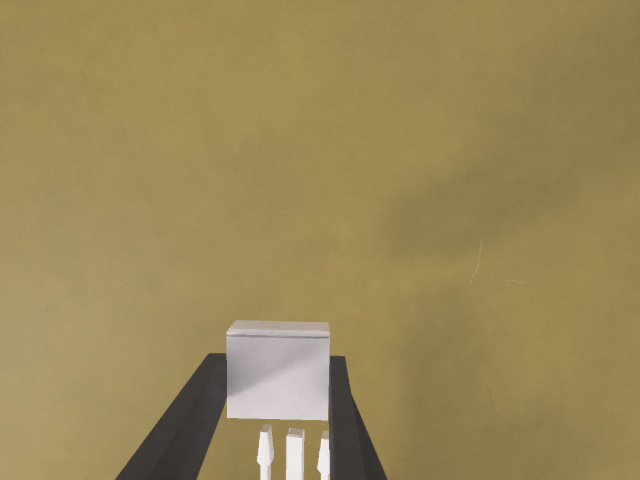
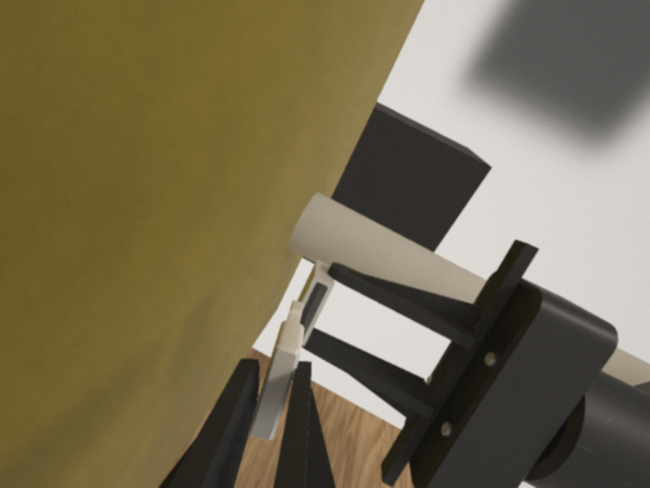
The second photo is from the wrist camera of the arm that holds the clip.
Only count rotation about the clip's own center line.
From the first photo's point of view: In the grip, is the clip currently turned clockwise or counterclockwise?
counterclockwise
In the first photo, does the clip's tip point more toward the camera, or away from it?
toward
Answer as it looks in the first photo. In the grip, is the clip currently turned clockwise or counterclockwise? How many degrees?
counterclockwise, 15 degrees
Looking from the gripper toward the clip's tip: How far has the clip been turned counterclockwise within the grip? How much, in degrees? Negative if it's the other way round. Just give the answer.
-15
